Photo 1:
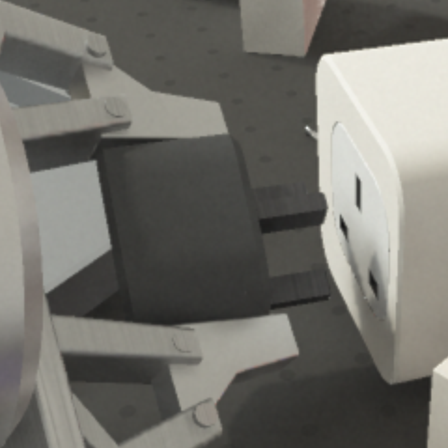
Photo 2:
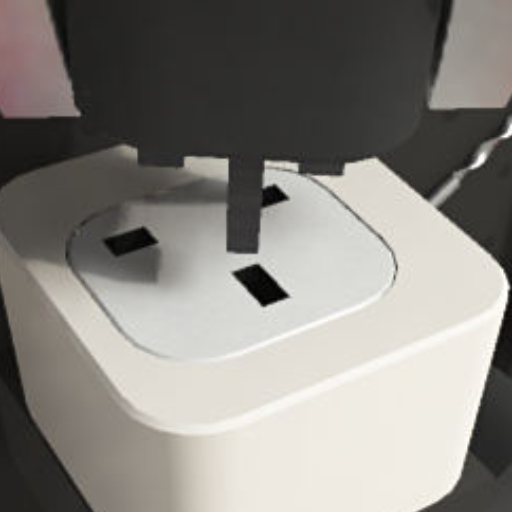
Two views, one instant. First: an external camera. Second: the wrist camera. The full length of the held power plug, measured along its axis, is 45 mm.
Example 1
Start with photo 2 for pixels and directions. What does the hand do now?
Swing the held power plug's tail end 2° left, pivoting on its tip. Turn it 31° counterclockwise, as seen from its tail end. Shift the held power plug 1.2 mm left. Then slide it straight in.
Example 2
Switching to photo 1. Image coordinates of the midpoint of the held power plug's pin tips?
[321, 222]
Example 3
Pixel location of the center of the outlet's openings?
[358, 221]
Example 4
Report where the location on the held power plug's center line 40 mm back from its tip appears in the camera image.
[137, 250]
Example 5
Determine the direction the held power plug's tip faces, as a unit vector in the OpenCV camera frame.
[0.95, -0.18, 0.24]
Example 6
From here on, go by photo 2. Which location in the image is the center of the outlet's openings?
[232, 254]
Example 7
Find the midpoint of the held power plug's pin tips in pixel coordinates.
[241, 204]
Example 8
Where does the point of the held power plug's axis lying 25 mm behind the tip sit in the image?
[251, 13]
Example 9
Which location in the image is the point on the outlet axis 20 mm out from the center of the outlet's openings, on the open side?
[232, 122]
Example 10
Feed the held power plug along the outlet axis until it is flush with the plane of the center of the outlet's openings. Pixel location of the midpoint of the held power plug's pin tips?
[241, 254]
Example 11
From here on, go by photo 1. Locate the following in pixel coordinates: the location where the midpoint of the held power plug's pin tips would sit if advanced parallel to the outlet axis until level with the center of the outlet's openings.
[356, 216]
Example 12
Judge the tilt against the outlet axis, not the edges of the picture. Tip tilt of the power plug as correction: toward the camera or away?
As correction, the tip should be tilted 2° away from the camera.
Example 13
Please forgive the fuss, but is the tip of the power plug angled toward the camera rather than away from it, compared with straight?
Yes
